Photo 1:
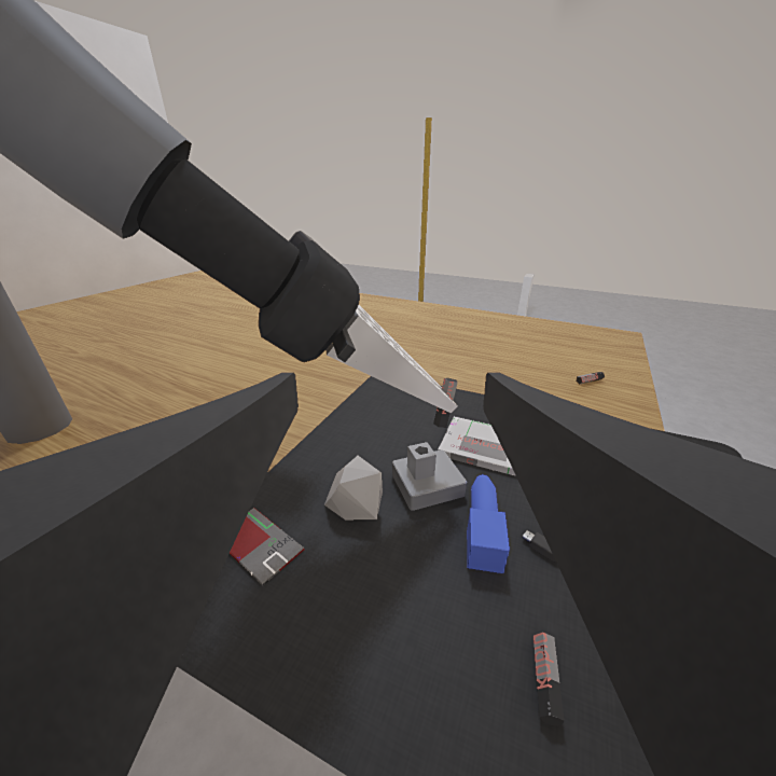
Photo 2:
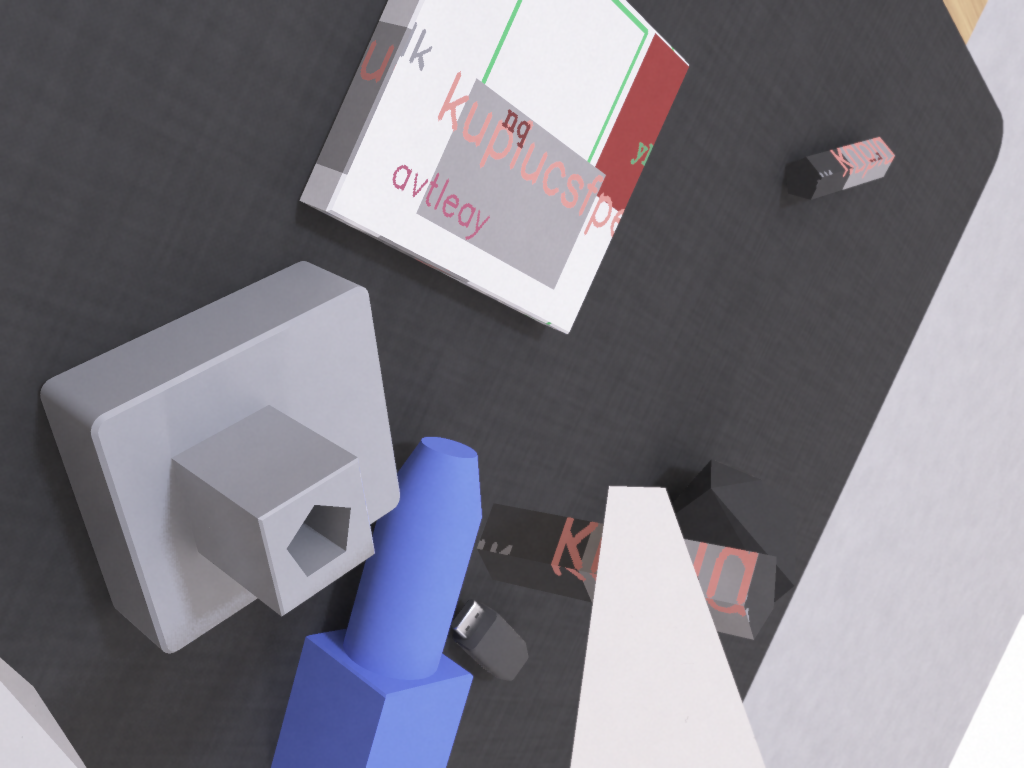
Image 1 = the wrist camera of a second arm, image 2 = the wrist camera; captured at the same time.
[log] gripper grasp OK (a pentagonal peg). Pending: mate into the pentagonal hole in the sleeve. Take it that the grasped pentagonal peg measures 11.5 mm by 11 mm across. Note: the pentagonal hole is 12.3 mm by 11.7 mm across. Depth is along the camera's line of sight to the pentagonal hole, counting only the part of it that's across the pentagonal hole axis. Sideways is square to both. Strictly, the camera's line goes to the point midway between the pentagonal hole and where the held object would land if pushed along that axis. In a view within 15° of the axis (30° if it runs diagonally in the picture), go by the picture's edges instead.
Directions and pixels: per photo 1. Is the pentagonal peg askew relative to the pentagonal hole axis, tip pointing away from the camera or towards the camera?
Towards
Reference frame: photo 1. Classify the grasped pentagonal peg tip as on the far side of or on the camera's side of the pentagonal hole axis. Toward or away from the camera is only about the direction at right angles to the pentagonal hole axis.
Far side
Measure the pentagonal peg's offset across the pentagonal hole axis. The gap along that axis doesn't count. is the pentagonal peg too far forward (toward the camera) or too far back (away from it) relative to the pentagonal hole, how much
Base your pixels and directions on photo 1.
too far back, 8.4 mm
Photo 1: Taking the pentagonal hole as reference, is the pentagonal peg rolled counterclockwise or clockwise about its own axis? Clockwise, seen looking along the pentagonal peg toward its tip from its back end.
Clockwise
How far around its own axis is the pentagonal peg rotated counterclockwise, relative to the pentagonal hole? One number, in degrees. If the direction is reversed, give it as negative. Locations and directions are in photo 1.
-4
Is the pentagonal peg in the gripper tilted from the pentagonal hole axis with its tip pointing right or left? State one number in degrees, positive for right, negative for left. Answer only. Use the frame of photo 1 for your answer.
-8
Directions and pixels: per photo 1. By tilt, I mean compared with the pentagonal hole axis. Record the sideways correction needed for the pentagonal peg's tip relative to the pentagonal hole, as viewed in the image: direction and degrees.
Right, 8°
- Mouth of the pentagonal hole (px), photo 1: [421, 450]
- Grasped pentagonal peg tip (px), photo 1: [440, 425]
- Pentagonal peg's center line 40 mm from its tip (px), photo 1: [451, 380]
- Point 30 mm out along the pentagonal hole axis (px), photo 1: [423, 421]
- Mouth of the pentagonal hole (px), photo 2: [321, 538]
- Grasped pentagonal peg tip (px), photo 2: [500, 538]
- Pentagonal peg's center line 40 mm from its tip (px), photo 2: [759, 592]
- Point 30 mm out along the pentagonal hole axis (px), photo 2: [457, 630]
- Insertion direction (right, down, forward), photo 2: [-0.71, -0.34, 0.61]
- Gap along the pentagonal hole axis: 22.0 mm
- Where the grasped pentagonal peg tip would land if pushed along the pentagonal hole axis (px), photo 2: [401, 480]
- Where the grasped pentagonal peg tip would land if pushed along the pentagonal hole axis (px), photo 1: [438, 445]
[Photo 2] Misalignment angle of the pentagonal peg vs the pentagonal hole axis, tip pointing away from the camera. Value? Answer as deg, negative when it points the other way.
-1
